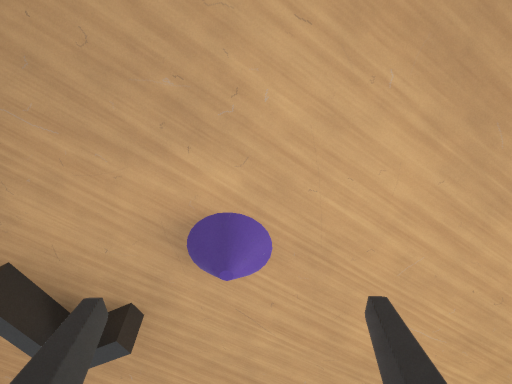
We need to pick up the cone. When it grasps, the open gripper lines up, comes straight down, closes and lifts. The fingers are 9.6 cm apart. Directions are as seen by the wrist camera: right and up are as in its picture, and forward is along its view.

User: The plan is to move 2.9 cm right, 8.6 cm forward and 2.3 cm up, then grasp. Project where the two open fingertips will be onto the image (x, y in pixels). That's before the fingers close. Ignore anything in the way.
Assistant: (212, 223) and (369, 222)

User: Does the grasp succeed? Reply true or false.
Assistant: false
